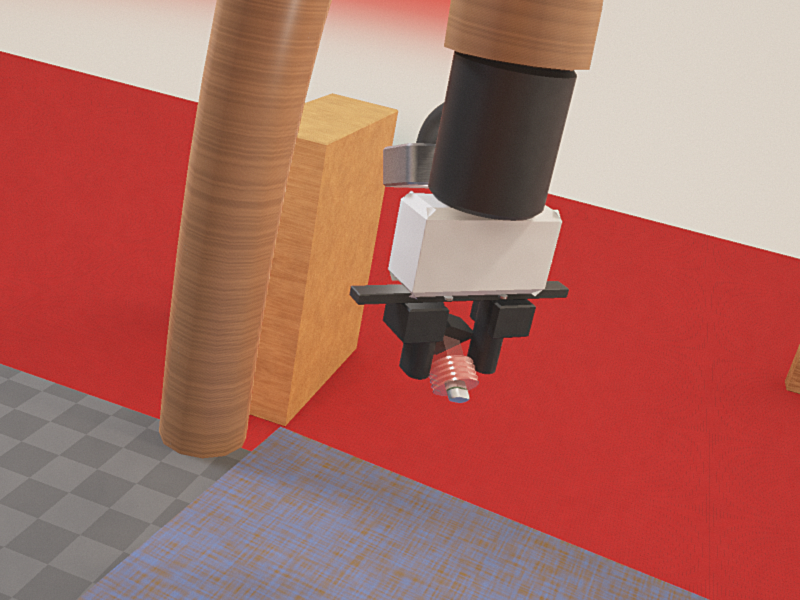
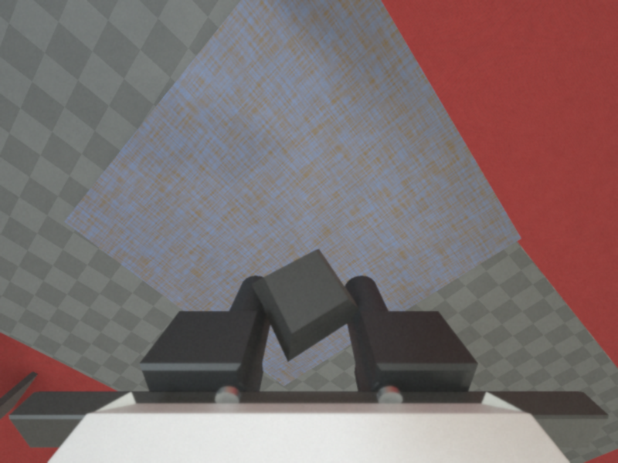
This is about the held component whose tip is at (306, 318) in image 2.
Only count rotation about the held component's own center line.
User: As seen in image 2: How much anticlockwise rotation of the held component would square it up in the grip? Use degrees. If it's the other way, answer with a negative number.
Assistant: -30
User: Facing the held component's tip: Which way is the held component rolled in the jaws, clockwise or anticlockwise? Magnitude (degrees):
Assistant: clockwise, 30°
